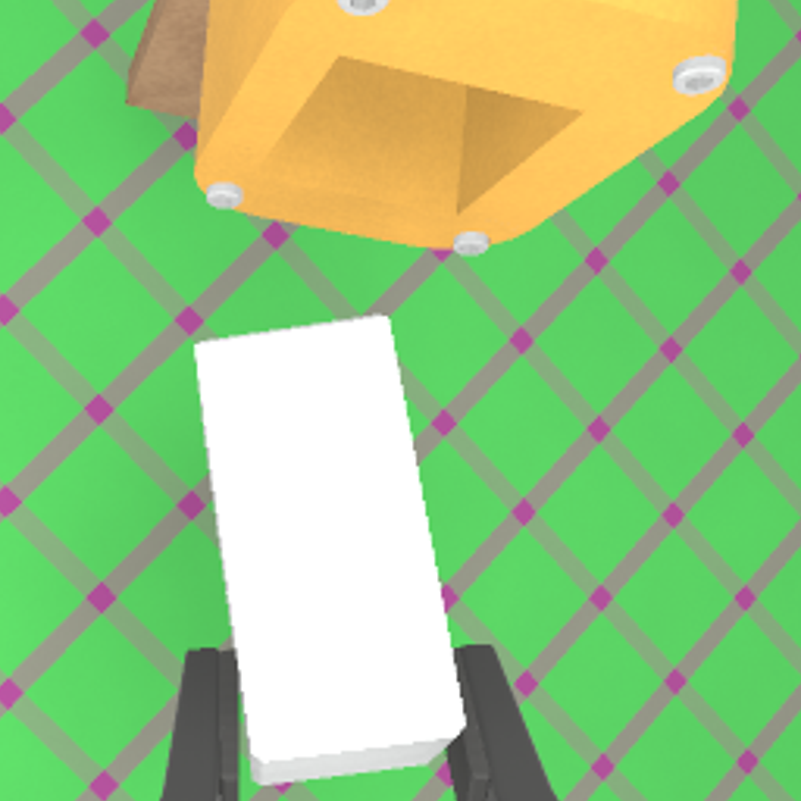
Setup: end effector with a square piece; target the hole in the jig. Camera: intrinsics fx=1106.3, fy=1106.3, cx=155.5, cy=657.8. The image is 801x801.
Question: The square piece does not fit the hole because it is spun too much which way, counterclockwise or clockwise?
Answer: counterclockwise
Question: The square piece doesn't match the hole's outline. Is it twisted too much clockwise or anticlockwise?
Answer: anticlockwise
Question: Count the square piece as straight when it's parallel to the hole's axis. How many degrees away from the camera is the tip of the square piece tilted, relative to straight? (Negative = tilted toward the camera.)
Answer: 11°
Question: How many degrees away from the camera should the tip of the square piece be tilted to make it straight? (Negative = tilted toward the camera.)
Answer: -11°
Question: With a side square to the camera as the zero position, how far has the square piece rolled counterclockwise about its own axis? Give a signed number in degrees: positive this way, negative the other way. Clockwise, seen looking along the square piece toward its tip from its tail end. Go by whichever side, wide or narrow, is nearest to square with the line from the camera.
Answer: -6
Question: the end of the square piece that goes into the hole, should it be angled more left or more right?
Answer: right
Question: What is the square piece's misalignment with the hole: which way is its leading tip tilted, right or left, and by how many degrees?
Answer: Left, 13 degrees
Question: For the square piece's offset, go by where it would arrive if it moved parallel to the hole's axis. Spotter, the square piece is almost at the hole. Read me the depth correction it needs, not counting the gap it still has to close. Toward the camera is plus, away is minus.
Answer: +41 mm
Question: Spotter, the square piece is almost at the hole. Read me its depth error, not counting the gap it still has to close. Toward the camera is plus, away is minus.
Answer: -41 mm
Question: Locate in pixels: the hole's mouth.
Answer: (405, 146)
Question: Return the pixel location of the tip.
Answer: (287, 370)
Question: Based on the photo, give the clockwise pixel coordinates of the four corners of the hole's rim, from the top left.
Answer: (339, 55), (585, 111), (456, 216), (252, 175)
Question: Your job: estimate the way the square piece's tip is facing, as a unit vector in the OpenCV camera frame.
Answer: [-0.12, -0.96, 0.24]
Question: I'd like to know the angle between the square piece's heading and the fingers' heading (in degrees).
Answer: 39 degrees
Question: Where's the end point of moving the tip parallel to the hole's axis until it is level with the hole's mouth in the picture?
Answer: (295, 276)
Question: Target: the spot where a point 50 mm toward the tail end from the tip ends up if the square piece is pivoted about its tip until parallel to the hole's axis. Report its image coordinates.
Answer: (259, 690)
